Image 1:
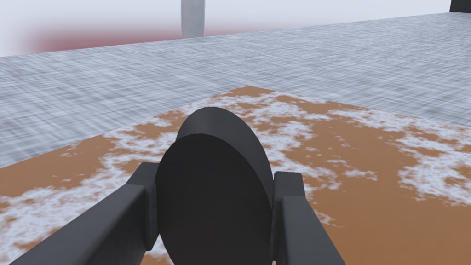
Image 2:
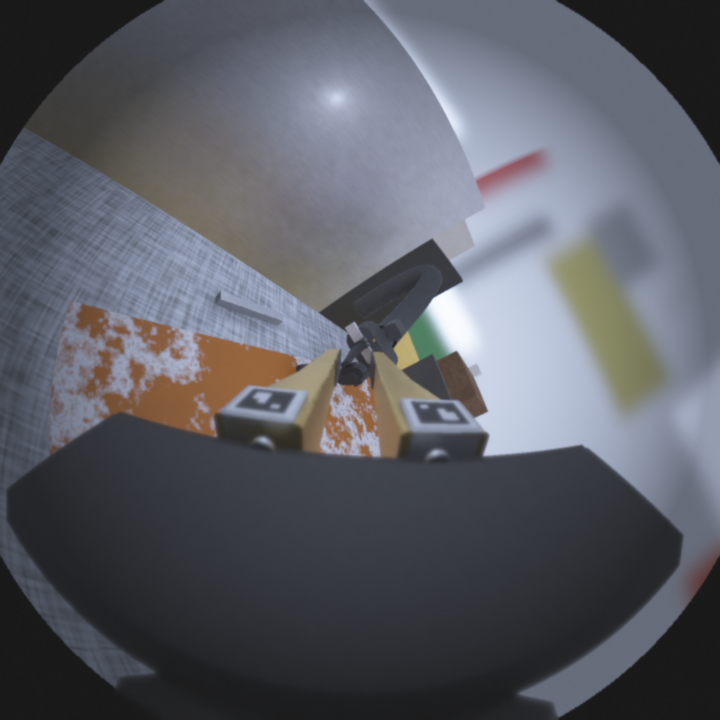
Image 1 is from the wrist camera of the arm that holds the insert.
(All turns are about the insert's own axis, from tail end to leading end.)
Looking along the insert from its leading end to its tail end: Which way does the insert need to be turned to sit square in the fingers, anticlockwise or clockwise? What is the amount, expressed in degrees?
anticlockwise, 15 degrees

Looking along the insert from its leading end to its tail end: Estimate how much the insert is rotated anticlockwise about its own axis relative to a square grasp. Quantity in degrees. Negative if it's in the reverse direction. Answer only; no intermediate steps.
-15

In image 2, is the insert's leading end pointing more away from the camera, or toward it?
toward

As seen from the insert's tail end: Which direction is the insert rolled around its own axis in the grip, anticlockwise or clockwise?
anticlockwise

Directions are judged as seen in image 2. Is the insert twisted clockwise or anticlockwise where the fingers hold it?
clockwise
